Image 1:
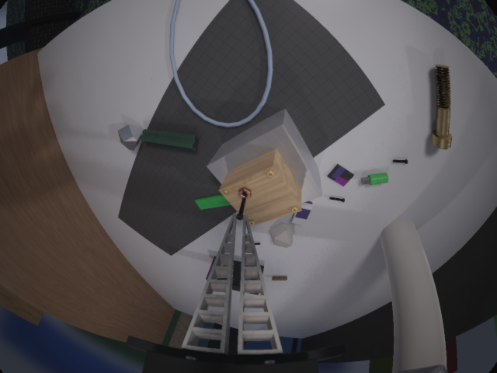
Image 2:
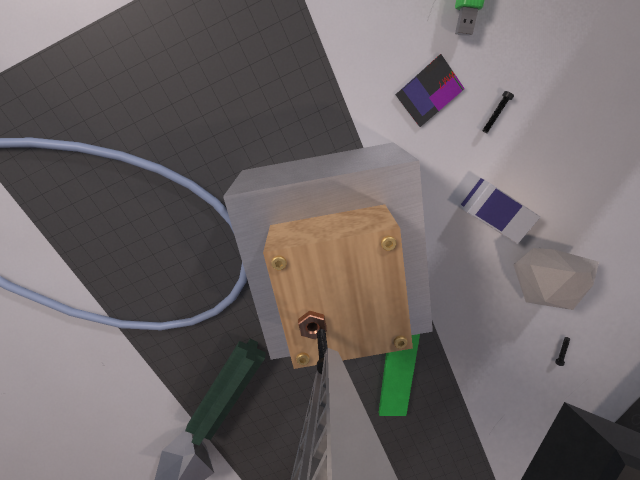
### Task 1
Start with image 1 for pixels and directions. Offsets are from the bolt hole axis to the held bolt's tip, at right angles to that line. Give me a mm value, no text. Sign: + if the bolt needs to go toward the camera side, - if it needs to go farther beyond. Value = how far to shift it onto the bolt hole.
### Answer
3.9
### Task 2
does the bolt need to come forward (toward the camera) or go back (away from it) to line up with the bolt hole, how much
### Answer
forward, 3.9 mm
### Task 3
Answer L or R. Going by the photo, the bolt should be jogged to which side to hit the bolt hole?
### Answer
L
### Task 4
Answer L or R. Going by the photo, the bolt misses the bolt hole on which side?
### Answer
R
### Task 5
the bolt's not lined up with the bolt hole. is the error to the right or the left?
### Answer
to the right
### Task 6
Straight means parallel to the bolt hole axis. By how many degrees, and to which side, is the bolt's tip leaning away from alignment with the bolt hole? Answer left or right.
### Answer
4 degrees, left
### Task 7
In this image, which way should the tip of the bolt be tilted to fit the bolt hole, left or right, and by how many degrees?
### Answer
Right, 4 degrees
